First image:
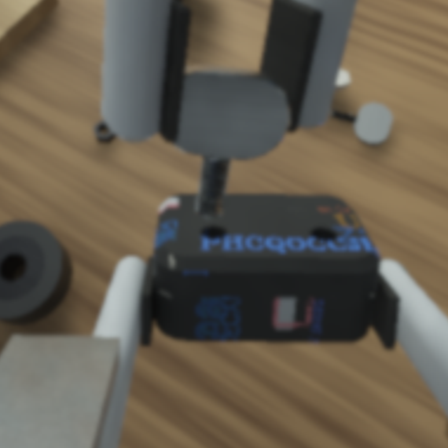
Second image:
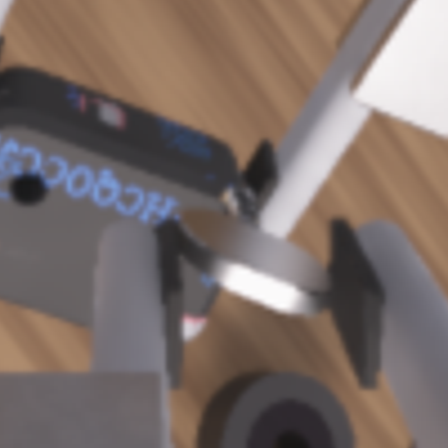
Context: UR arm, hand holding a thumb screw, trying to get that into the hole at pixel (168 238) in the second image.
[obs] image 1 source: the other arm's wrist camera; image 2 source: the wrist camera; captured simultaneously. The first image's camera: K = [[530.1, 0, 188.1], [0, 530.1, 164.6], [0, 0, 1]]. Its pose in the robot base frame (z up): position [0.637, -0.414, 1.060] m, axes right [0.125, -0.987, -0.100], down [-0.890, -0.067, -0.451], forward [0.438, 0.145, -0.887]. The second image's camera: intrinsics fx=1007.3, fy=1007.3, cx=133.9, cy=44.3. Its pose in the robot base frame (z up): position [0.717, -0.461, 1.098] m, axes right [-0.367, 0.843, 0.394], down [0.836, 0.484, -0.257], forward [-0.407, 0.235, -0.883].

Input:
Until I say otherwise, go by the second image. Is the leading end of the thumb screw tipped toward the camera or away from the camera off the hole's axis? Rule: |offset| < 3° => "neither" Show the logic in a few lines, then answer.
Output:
Leading end at (237, 200)
20 mm back along its center line: (254, 262)
If it were straight, that would be at (262, 280)
The difference has a component of 18.7 px toward the camera
At about 6.92 px/mm, that's 18.7 / 6.92 = 2.7 mm
Its back end leans asin(2.7 / 20) = 8° that way, so its leading end points away from the camera
Answer: away

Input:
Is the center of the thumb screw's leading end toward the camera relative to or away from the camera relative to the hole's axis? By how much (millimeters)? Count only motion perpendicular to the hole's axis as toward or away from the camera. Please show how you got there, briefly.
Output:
The second image: leading end at (237, 200), hole at (168, 238)
The first image: leading end at (209, 211), hole at (214, 232)
Let g be the gap along the axis, d the offset away from the second image's camera, and s the offset to the right in the second image
s ≈ 11.4 mm
In the second image it looks -3.5 mm out along the axis: 0.53 g + 0.85 d - 0.06 s = -3.5
In the first image it looks 3.7 mm out along the axis: 0.86 g + 0.39 d - 0.32 s = 3.7
Solving: g = 14.0 mm, d = -12.0 mm
Answer: toward, 12.0 mm
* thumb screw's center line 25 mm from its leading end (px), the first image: (229, 78)
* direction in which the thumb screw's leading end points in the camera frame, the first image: [-0.11, 0.88, 0.47]
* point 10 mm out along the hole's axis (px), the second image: (174, 274)
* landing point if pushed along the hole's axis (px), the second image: (223, 156)
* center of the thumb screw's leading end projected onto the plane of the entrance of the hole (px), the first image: (207, 276)
